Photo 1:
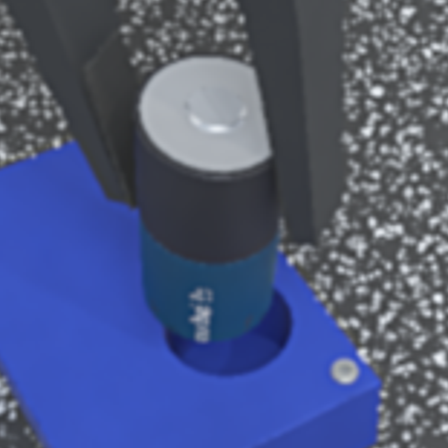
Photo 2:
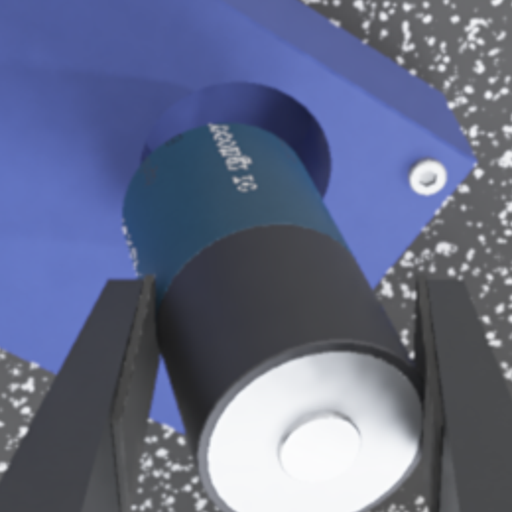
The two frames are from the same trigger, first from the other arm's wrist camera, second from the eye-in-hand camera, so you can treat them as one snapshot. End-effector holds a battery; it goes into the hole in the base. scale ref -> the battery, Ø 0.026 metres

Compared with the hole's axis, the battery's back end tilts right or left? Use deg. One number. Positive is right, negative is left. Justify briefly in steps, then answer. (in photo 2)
Tip at (216, 208)
50 mm back along its center line: (317, 443)
If it were straight, that would be at (249, 439)
The difference has a component of 67.2 px right
At about 9.57 px/mm, that's 67.2 / 9.57 = 7.0 mm
Its back end leans asin(7.0 / 50) = 8° that way, so its tip points left
Answer: 8
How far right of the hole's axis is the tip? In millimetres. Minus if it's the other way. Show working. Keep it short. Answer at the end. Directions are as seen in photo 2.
Tip at (216, 208), hole at (236, 171)
Gap along the axis ≈ 10.4 mm
Pushed straight in, it lands at (212, 173)
Its miss has a component of 24.6 px left
Scale that way ≈ 7.06 px/mm
Offset = 24.6 / 7.06 = 3.5 mm
Answer: -3.5
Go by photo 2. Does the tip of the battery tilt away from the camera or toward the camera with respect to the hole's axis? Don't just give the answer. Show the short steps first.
If it were straight, the battery would be seen about 29° from end-on
It's seen about 32° from end-on
Its back end leans 32 - 29 = 3° away from the camera, so its tip points toward the camera
Answer: toward
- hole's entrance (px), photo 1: (228, 323)
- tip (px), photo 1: (208, 287)
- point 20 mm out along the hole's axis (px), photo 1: (220, 260)
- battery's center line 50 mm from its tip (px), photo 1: (215, 112)
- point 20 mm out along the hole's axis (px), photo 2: (248, 241)
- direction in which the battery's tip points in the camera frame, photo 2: [-0.26, -0.54, 0.80]
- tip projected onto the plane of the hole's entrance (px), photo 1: (212, 318)
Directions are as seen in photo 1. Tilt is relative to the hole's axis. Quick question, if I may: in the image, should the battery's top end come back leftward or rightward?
It should come back 6° leftward.
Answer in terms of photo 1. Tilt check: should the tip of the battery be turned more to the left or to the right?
right
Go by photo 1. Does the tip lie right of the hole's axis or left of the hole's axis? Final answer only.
left
